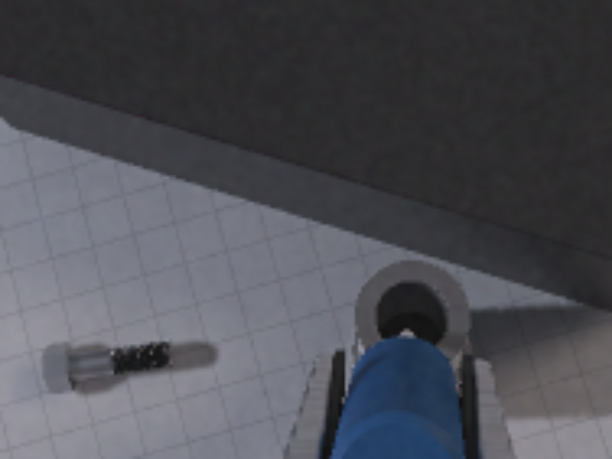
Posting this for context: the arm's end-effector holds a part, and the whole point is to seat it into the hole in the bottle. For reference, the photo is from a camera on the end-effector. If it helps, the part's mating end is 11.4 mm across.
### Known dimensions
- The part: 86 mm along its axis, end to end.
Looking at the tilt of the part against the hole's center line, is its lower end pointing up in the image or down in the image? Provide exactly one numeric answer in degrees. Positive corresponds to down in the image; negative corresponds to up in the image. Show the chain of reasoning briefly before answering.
Lower end at [407, 337]
50 mm back along its center line: [402, 406]
If it were straight, that would be at [409, 293]
The difference has a component of 111.3 px down in the image
At about 7.98 px/mm, that's 111.3 / 7.98 = 13.9 mm
Its top leans asin(13.9 / 50) = 16° that way, so its lower end points up in the image
Answer: -16
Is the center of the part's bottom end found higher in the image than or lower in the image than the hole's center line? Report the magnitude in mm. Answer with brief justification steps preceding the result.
Lower end at [407, 337], hole at [412, 317]
Gap along the axis ≈ 3.3 mm
Pushed straight in, it lands at [407, 339]
Its miss has a component of 22.7 px down in the image
Scale that way ≈ 6.21 px/mm
Offset = 22.7 / 6.21 = 3.7 mm
Answer: 3.7 mm lower
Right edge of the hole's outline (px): [449, 316]
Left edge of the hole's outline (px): [375, 317]
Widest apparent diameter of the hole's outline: 74 px
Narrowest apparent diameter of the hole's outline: 72 px
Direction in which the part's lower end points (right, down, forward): [0.08, -0.06, 0.99]
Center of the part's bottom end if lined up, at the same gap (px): [412, 314]
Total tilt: 16 deg
